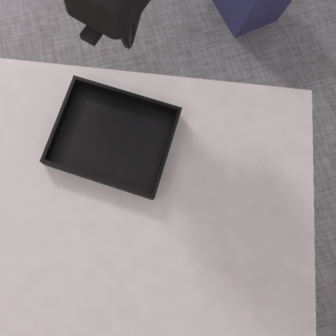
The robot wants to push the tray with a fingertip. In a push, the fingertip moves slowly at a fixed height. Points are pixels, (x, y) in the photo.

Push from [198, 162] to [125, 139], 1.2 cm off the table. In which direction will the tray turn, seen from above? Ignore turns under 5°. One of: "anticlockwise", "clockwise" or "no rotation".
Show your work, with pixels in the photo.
In the photo, it goes mostly left.
The center of mass is at [112, 137].
The push's line passes through the center of mass.
Pushing left, through the center of mass, slides it with almost no turn.
Answer: no rotation
